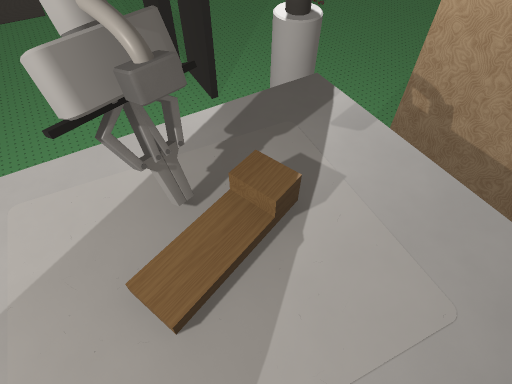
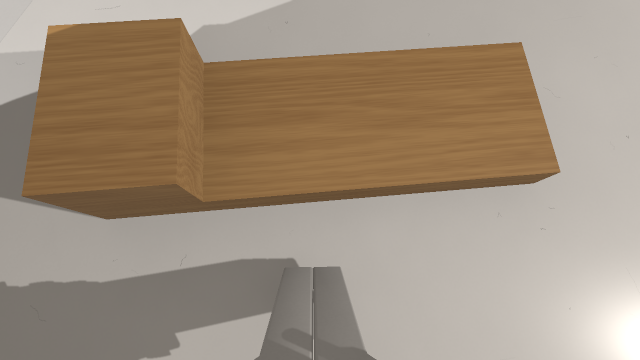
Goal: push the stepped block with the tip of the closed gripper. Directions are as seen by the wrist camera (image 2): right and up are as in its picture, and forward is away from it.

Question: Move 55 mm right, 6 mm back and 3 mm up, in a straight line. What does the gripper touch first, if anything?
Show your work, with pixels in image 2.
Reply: Path of the gripper's tip: (312, 287) to (483, 284)
Height above the table: 9 mm to 17 mm
Nothing is in the way.
Answer: Nothing

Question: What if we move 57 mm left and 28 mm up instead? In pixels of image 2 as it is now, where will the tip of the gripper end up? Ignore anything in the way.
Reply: (143, 205)

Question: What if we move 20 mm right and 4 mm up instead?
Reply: (371, 274)
